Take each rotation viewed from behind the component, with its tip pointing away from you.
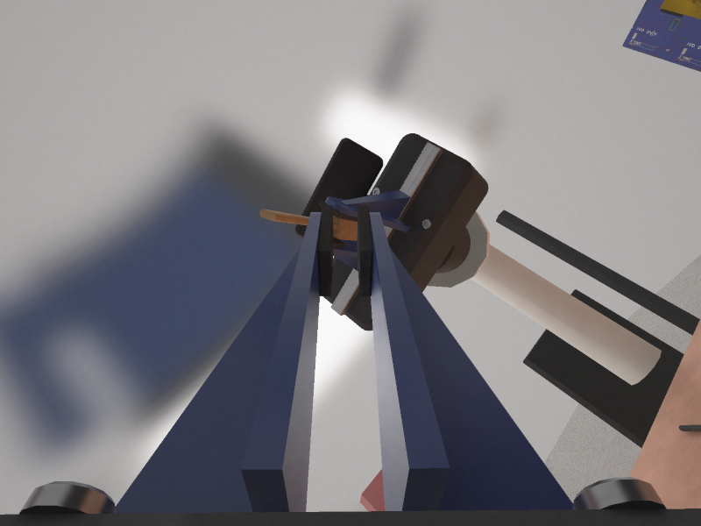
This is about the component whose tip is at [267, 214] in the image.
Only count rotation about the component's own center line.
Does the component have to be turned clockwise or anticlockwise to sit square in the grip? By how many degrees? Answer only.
15.3° anticlockwise
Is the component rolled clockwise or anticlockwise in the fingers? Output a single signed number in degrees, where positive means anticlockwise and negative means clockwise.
-15.3
